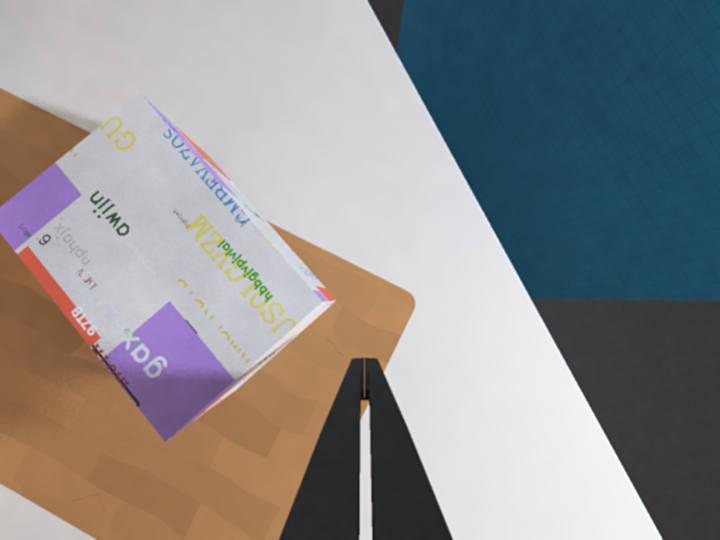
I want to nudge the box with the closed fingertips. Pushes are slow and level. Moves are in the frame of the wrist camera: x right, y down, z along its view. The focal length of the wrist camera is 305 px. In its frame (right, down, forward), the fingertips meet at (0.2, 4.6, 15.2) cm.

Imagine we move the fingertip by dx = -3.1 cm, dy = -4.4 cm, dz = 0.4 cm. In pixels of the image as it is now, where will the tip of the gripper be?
(303, 273)

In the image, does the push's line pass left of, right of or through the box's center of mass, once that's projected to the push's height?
Right of it

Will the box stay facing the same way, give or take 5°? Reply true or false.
false
